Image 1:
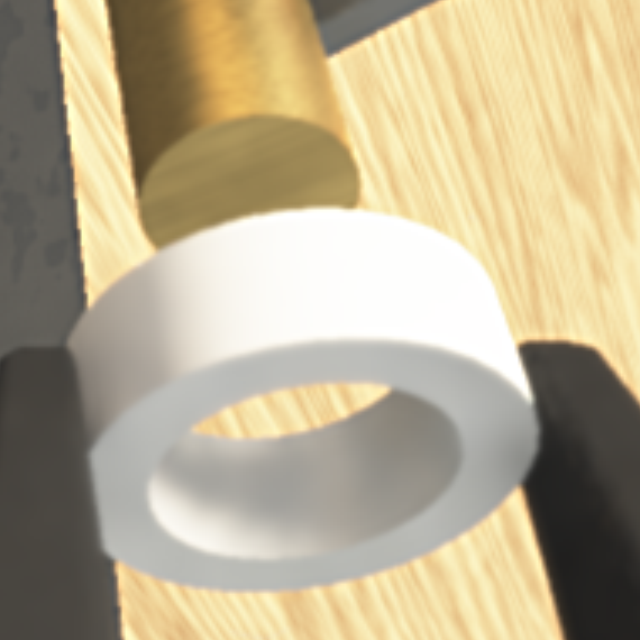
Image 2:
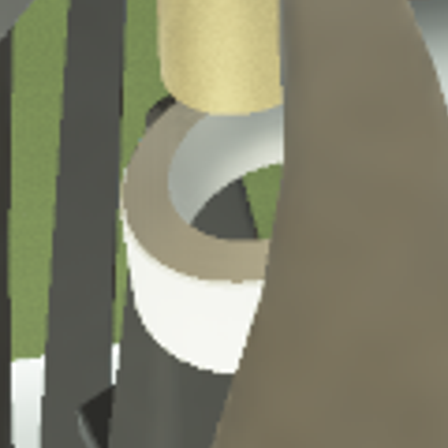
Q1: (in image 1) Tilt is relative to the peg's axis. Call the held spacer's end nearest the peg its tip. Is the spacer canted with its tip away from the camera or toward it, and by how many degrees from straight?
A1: Tip toward the camera, 4.7°
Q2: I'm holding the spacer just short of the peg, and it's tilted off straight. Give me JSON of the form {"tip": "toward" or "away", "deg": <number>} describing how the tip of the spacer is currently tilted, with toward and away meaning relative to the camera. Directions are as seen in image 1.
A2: {"tip": "toward", "deg": 4.7}
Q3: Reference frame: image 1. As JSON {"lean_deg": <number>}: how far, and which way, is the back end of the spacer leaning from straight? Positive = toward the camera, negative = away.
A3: {"lean_deg": -4.7}
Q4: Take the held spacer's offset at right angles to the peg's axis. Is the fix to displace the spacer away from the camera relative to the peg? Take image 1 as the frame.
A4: No
